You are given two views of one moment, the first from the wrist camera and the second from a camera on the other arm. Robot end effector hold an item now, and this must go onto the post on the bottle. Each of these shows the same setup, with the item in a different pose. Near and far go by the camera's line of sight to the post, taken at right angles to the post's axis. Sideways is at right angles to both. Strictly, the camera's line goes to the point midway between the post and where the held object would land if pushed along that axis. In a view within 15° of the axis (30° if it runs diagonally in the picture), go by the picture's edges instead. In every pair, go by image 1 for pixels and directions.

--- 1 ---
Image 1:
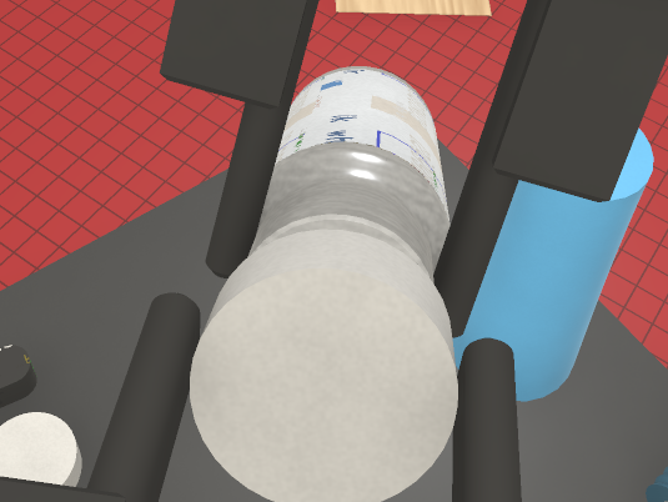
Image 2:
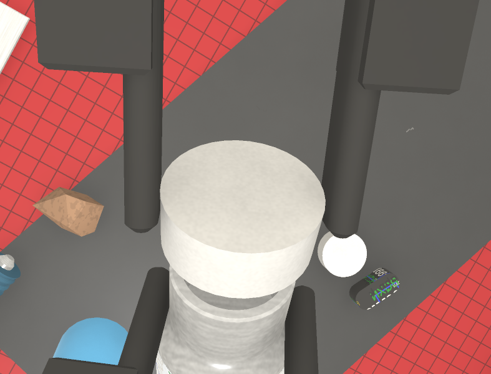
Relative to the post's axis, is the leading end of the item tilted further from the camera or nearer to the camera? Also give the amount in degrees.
0°
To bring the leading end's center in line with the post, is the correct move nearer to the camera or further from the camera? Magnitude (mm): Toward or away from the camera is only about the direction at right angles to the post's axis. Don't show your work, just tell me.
0 mm
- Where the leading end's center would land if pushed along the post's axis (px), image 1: [335, 311]

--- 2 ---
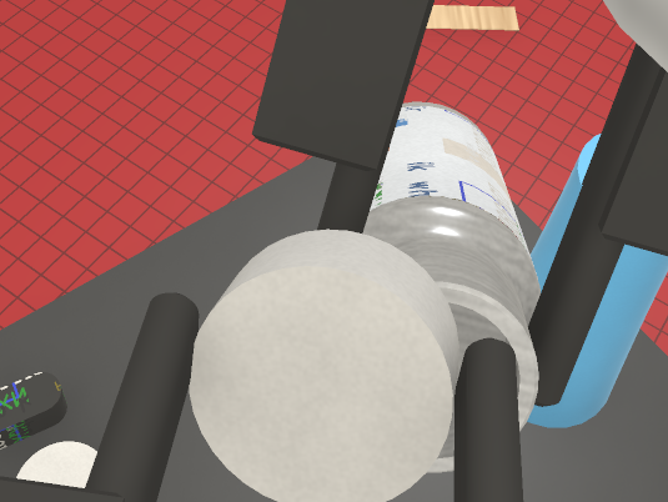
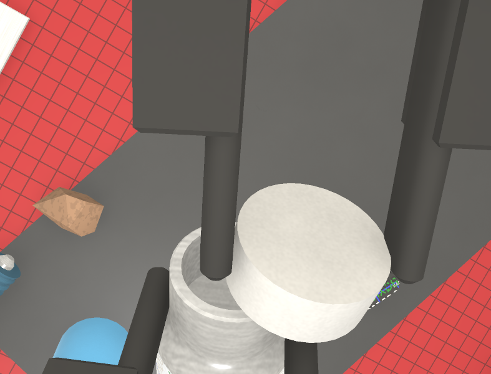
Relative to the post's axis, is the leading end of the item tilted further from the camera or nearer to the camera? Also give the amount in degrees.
Further, 1°
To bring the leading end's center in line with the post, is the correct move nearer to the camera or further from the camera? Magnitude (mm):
Further, 6 mm
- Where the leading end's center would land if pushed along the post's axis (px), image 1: [338, 337]

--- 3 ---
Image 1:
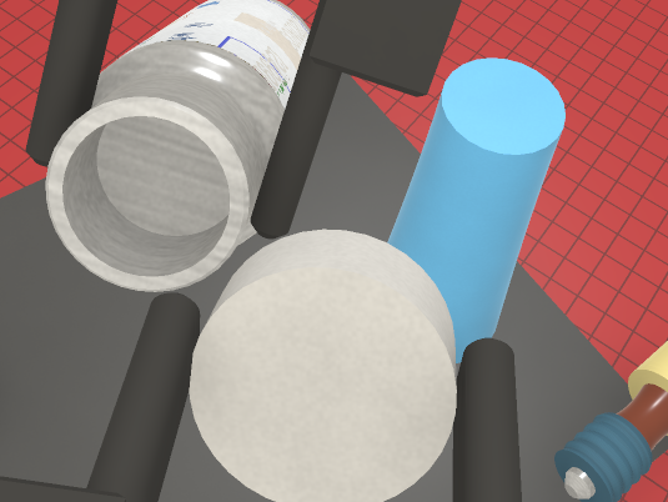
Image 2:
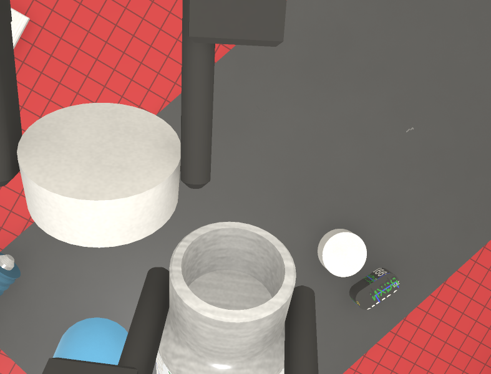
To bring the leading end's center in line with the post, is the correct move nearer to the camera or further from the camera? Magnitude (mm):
Nearer, 5 mm
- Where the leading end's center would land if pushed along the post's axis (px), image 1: [337, 310]

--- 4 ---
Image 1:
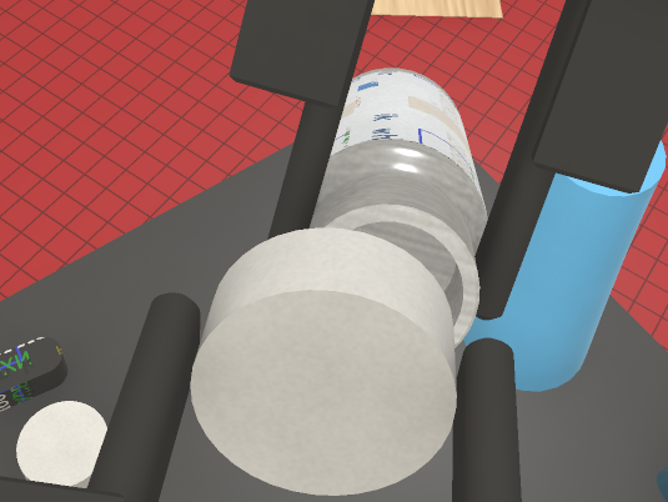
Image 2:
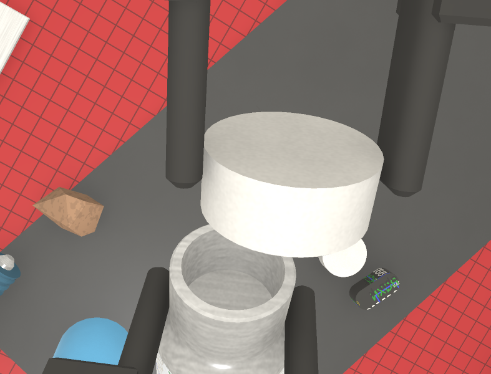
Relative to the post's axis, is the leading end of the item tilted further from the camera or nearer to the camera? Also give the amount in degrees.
Nearer, 13°
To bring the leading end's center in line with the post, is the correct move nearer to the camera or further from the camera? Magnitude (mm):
Further, 4 mm
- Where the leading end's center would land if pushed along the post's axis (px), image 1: [340, 264]
